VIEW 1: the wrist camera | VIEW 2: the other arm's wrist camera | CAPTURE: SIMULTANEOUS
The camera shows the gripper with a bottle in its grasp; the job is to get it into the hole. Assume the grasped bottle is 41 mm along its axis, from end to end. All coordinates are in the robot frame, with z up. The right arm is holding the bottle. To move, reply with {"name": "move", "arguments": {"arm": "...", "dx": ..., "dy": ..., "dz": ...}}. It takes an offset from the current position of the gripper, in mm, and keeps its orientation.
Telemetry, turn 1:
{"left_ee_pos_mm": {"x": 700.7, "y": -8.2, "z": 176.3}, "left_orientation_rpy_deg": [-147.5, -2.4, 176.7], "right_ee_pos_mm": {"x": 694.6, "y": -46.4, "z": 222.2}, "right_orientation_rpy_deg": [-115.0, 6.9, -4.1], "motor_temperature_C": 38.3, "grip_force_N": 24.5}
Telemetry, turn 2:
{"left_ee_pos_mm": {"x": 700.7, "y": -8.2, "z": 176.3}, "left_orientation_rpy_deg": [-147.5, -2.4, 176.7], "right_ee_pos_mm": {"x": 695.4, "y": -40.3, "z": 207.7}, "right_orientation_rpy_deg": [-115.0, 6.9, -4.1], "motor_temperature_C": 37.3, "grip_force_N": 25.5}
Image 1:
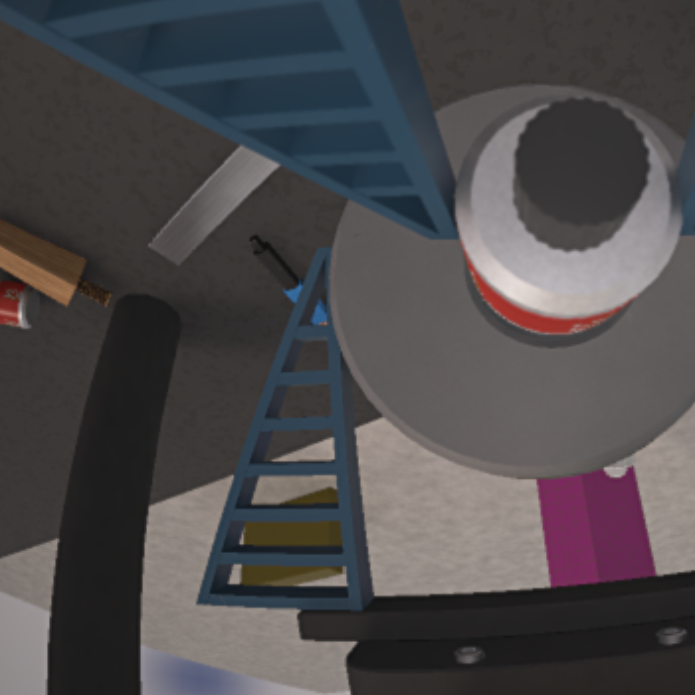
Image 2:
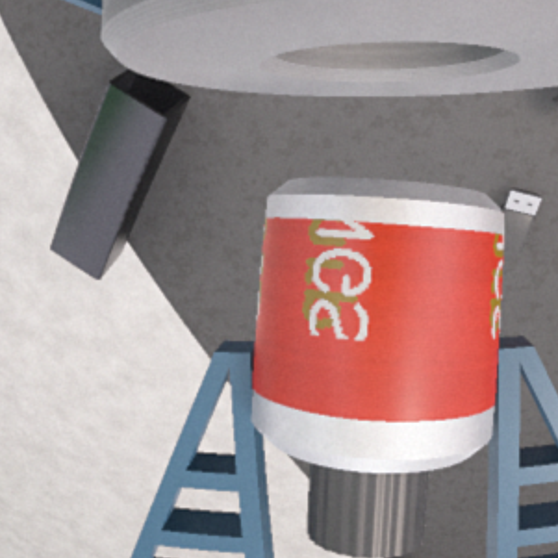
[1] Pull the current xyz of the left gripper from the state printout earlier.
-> {"x": 700.7, "y": -8.2, "z": 176.3}
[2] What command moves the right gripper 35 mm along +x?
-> {"name": "move", "arguments": {"arm": "right", "dx": 35.0, "dy": 0.0, "dz": 0.0}}
